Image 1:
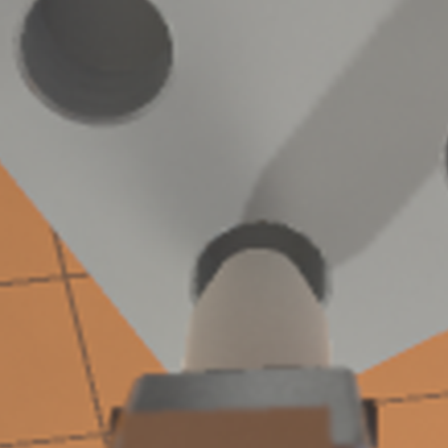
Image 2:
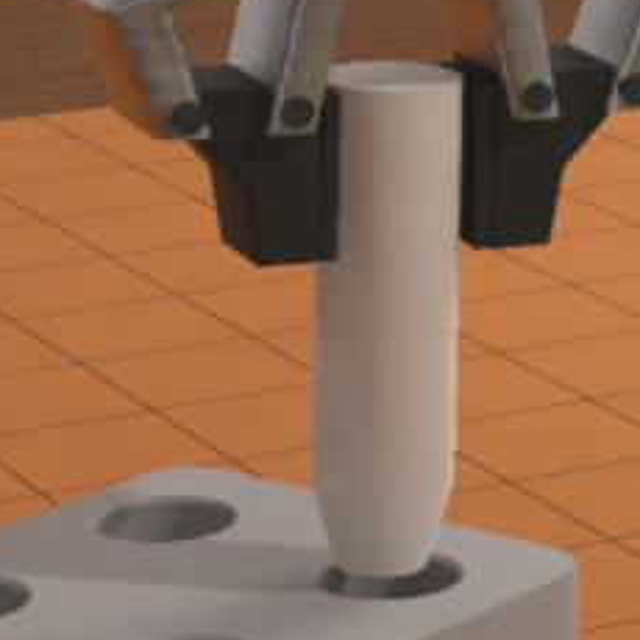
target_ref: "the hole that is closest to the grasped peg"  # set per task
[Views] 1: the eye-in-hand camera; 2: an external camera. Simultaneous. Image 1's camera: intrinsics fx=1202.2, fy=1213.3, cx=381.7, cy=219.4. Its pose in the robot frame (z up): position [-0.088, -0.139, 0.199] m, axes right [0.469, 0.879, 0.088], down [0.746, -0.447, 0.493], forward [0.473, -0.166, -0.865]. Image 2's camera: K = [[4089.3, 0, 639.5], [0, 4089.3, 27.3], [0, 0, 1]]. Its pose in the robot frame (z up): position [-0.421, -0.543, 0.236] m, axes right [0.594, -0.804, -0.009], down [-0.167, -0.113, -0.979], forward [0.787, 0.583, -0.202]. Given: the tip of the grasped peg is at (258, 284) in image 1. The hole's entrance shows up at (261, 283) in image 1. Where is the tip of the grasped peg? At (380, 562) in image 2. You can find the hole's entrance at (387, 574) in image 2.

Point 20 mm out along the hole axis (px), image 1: (261, 363)
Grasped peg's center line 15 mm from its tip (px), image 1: (258, 347)
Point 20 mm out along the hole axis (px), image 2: (384, 437)
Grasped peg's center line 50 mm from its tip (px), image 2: (387, 214)
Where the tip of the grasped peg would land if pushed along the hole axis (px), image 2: (380, 576)
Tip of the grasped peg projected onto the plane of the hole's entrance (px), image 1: (258, 277)
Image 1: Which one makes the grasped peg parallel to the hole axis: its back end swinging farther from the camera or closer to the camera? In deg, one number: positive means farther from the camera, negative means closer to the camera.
-2
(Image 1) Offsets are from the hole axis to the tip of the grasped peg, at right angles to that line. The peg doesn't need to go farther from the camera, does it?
Yes, it does.
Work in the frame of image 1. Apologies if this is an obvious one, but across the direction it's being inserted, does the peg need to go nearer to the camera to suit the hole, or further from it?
further
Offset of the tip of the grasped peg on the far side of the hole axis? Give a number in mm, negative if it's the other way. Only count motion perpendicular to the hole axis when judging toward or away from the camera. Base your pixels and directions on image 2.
-0.7
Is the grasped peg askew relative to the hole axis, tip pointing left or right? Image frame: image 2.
Left
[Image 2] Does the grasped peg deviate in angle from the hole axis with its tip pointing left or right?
Left
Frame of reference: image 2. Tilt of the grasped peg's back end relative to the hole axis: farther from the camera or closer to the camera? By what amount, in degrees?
Farther, 1°
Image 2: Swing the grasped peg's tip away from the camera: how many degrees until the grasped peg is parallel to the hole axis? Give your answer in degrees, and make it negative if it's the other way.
+1
